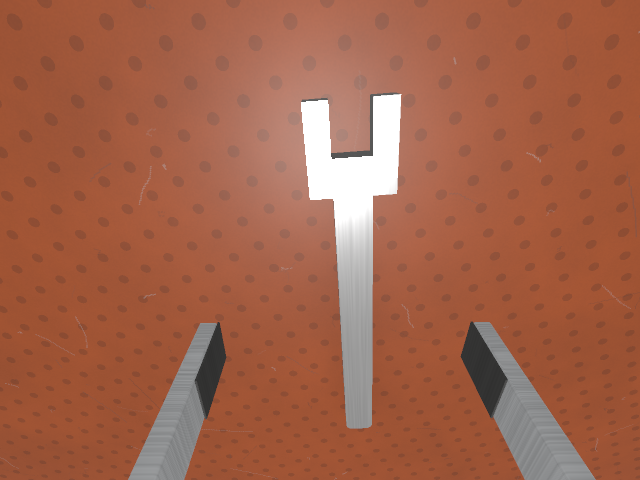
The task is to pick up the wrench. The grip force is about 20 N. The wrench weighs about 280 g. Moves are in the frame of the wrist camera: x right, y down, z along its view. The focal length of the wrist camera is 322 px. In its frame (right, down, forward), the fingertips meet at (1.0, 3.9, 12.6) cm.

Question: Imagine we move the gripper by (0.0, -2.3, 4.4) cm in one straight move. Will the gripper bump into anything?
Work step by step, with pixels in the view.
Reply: Path of the gripper's tip: (344, 339) to (337, 269)
Height above the table: 4.4 cm to -0.6 cm
After 4.4 cm, a finger hits the table at (435, 260).
Answer: Yes

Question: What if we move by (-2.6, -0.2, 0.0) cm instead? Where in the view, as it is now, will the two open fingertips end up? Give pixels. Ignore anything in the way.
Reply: (156, 334) and (398, 333)

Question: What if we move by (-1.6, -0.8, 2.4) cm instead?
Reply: (203, 308) and (407, 307)

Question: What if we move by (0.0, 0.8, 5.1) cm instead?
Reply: (250, 325) and (422, 324)
